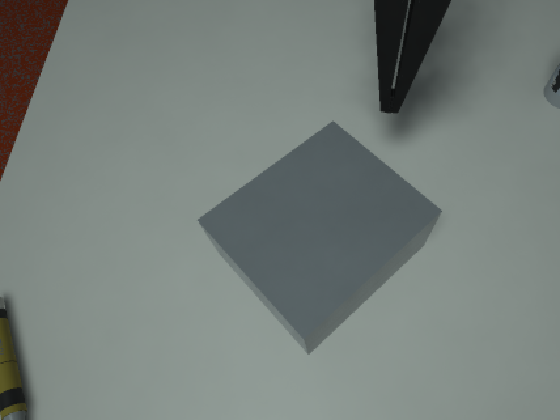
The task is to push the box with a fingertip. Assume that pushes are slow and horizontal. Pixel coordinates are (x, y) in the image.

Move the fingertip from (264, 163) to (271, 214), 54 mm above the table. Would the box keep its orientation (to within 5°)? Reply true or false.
false
